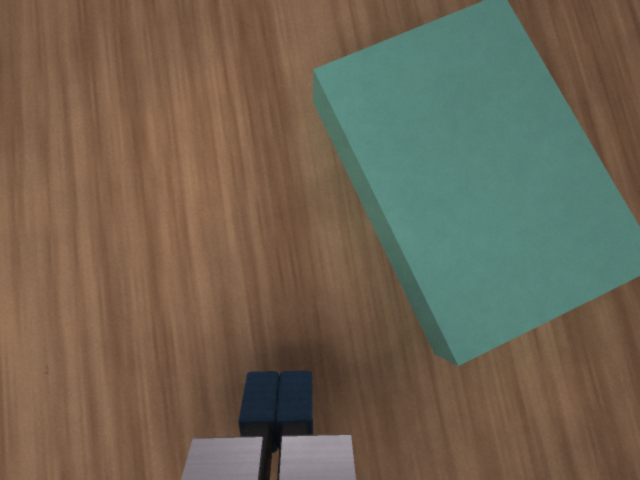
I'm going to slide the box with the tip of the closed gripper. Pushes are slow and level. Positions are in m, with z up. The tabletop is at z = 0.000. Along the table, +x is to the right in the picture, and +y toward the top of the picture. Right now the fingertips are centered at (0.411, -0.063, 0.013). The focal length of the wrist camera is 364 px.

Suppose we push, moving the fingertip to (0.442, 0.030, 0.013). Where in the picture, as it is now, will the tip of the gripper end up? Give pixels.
(371, 119)

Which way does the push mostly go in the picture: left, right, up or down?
up

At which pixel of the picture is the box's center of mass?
(468, 174)

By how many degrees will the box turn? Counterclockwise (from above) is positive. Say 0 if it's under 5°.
-23
